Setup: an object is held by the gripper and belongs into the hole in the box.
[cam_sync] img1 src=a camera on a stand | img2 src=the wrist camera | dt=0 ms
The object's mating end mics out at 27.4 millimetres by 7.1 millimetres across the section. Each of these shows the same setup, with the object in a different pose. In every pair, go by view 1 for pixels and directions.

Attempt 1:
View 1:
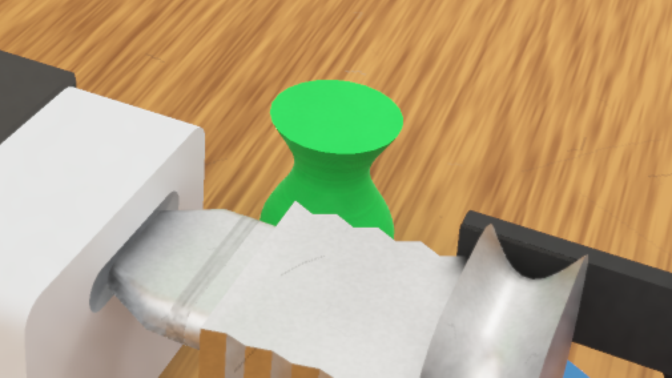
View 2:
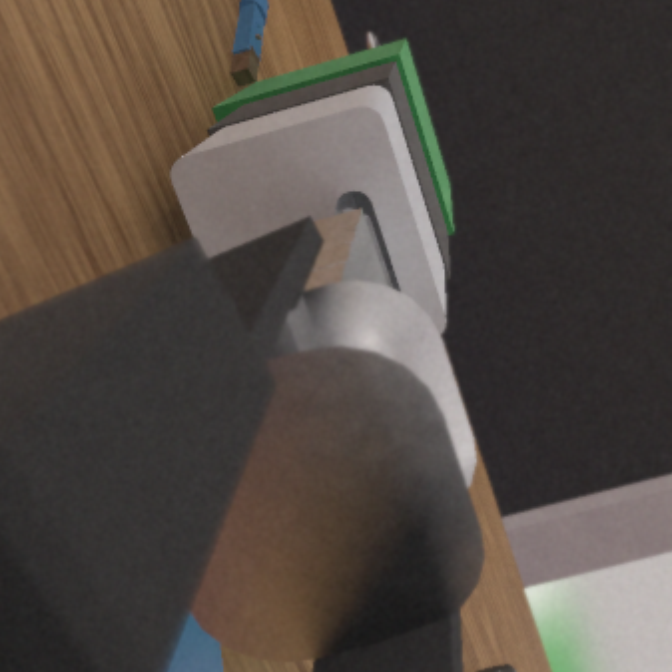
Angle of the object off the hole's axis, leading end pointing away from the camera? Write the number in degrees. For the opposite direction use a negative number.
0.0
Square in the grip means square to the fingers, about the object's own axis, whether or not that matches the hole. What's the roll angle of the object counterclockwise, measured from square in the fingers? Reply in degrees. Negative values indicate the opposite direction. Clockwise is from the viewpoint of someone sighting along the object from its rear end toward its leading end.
-7.3
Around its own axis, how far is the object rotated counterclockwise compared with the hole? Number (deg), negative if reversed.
0.0
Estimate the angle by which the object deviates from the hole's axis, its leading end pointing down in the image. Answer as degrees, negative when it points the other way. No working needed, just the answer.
0.0
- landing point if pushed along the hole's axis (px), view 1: (136, 248)

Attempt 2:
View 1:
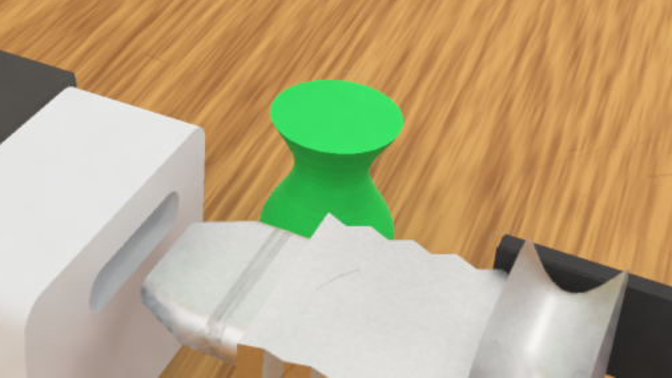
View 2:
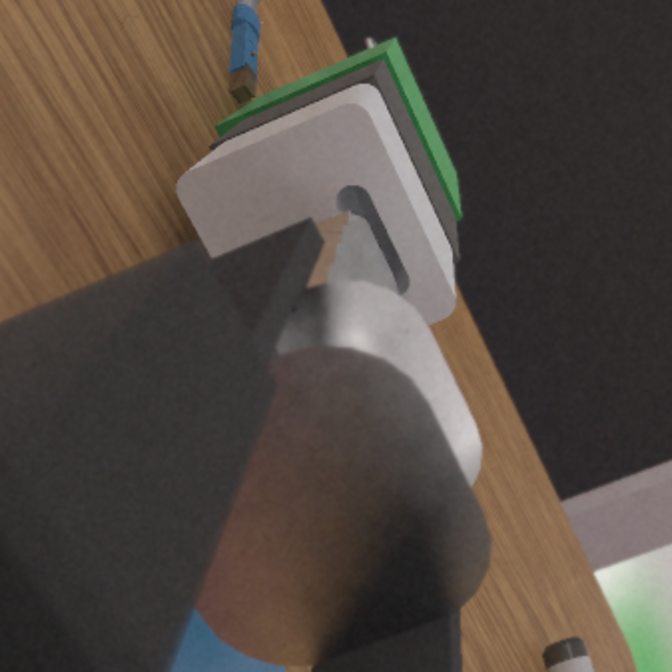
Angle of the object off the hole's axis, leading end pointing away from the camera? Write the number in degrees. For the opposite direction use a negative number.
0.0
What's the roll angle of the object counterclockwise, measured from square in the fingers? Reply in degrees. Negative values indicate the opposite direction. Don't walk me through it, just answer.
0.0
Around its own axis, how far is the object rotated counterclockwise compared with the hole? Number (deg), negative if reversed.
0.0
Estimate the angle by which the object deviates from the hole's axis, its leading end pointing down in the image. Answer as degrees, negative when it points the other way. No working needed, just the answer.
0.0
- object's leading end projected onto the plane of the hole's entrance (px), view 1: (136, 249)
